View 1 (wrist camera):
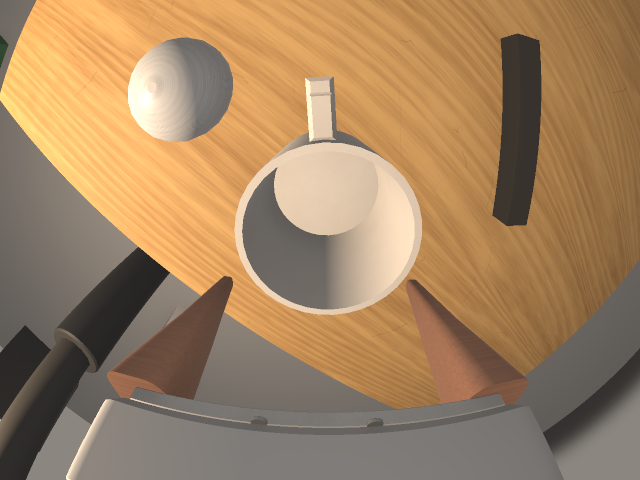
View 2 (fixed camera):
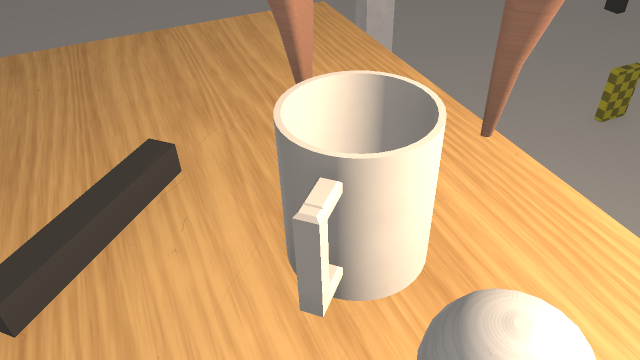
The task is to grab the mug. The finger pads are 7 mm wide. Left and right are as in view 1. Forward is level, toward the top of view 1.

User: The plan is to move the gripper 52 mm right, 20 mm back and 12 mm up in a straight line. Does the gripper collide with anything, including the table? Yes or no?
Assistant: No
